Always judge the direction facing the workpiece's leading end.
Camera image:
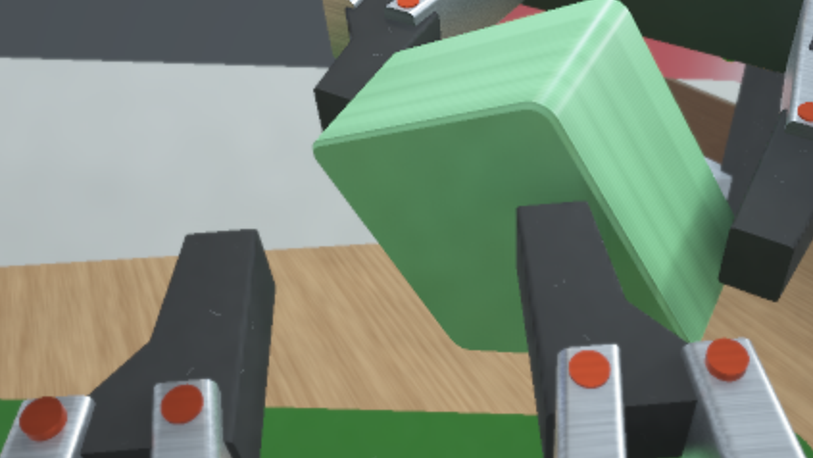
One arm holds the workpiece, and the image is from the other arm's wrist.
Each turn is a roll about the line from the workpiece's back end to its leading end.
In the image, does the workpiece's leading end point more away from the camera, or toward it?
Toward
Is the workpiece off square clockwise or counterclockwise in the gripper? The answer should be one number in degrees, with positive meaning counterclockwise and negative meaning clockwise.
+31
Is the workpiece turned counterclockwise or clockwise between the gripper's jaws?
Counterclockwise
